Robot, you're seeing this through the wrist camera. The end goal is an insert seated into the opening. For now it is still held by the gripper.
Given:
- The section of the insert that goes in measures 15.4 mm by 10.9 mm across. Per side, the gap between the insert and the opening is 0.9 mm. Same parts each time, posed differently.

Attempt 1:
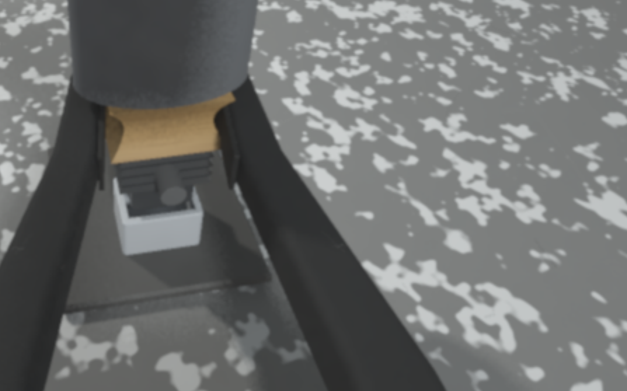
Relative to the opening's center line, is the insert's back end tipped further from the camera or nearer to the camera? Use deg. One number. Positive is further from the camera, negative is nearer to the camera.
0
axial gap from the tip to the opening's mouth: 0.7 mm

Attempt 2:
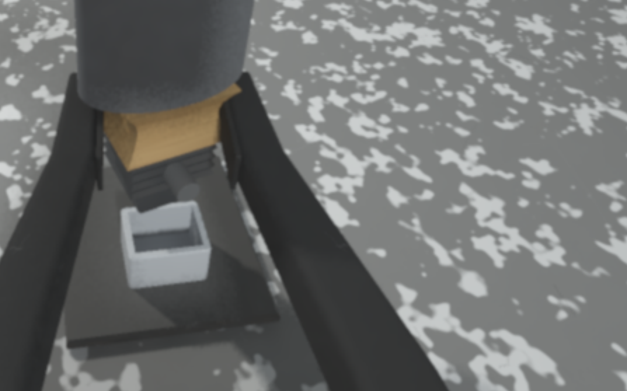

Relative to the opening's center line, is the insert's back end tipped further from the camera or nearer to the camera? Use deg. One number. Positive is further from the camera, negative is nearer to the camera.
0
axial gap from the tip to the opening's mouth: 6.0 mm

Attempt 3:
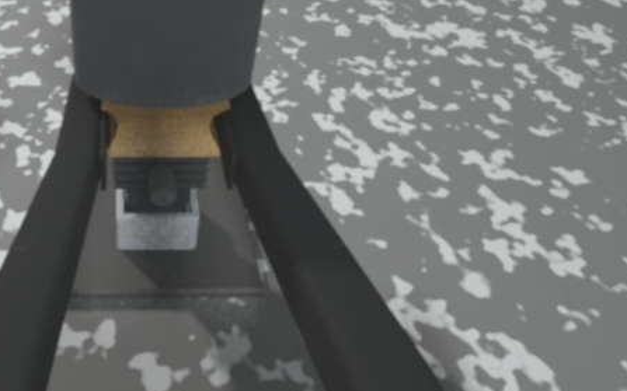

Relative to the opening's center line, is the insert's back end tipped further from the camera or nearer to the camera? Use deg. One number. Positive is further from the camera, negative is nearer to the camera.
0
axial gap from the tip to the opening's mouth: 0.2 mm

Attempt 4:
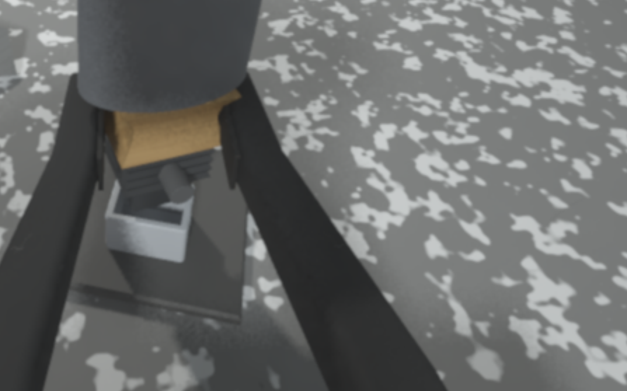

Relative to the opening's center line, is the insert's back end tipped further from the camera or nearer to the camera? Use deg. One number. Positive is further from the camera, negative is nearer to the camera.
0
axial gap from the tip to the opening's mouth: 0.5 mm

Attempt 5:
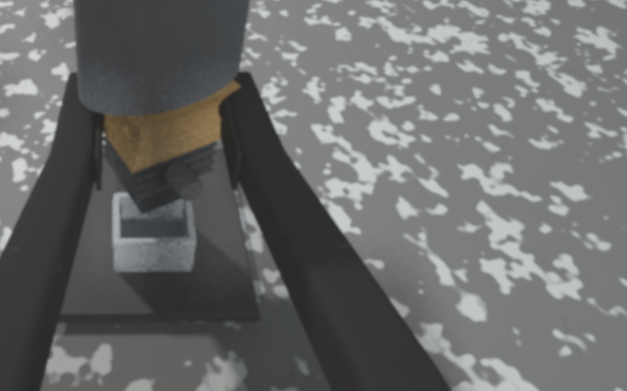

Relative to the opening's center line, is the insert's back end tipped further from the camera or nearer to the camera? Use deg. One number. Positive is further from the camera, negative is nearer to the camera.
2
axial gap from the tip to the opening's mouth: 4.0 mm
